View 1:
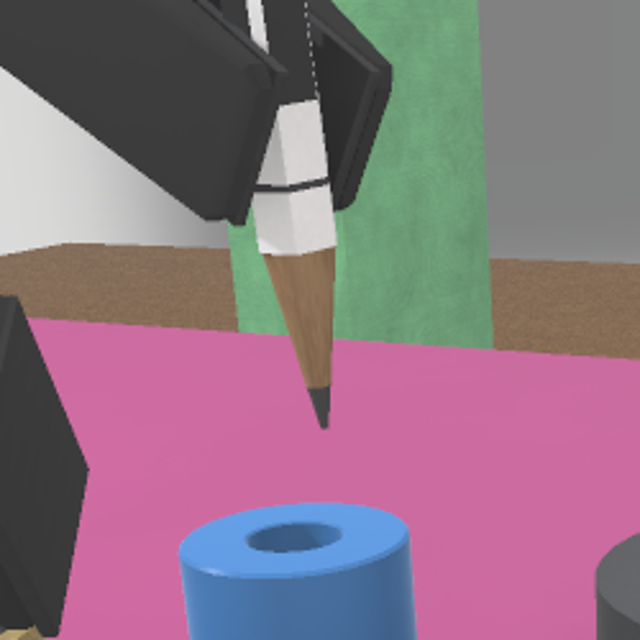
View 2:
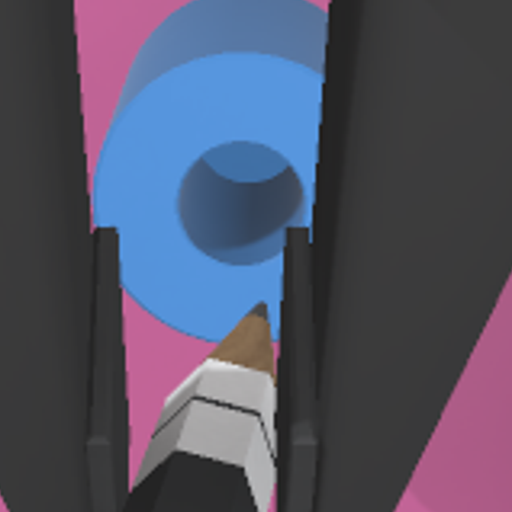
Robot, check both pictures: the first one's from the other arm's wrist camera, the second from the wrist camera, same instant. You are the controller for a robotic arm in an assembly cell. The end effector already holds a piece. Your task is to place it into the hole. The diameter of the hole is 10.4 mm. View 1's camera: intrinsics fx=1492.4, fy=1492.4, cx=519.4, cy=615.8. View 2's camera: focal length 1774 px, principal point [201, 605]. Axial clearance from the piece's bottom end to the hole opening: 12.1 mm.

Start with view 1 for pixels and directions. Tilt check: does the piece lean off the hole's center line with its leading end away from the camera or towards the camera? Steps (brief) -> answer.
If it were straight, the piece would be seen about 76° from end-on
It's seen about 70° from end-on
Its tail end leans 76 - 70 = 6° towards the camera, so its leading end points away from the camera
=> Away
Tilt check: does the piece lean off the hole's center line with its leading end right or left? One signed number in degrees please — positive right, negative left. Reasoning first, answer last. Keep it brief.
Leading end at [324, 427]
30 mm back along its center line: [282, 129]
If it were straight, that would be at [297, 125]
The difference has a component of 16.2 px left
At about 10.54 px/mm, that's 16.2 / 10.54 = 1.5 mm
Its tail end leans asin(1.5 / 30) = 3° that way, so its leading end points right
=> 3
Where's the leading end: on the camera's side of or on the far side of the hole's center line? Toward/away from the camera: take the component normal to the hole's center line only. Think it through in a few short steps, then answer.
View 1: leading end at [324, 427], hole at [294, 535]
View 2: leading end at [261, 306], hole at [241, 206]
Let g be the gap along the axis, d the offset away from view 1's camera, and s the offset to the right in view 1
s ≈ 4.2 mm
In view 1 it looks 10.9 mm out along the axis: 0.95 g + 0.31 d = 10.9
In view 2 it looks 7.5 mm out along the axis: 0.29 g - 0.79 d + 0.55 s = 7.5
Solving: g = 12.2 mm, d = -2.1 mm
=> Camera's side
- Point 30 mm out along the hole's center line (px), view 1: [266, 252]
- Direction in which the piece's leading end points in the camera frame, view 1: [0.07, 0.88, 0.47]
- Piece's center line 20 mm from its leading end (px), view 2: [225, 419]
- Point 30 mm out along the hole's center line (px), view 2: [229, 336]
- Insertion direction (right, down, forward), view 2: [0.05, -0.49, 0.87]
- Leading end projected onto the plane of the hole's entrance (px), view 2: [264, 257]
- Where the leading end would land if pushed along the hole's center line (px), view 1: [334, 538]
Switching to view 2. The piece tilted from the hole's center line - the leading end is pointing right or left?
Right
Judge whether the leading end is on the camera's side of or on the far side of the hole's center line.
Far side
